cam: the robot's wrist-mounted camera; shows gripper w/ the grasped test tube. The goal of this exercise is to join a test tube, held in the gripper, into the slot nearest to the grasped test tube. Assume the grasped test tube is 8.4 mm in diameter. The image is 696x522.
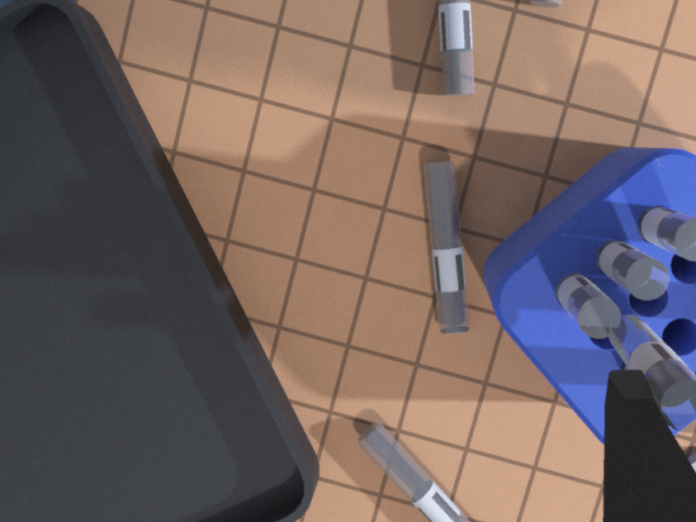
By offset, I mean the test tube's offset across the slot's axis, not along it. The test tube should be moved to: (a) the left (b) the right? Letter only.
a
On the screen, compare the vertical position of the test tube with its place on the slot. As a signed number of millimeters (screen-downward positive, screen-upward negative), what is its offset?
-2.5 mm
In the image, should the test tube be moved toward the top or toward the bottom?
Bottom
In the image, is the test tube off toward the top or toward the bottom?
Top
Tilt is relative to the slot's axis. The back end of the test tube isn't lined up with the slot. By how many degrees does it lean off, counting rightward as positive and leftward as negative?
-3°
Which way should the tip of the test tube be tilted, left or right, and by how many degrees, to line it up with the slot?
Left, 3 degrees
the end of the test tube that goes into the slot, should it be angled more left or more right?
left
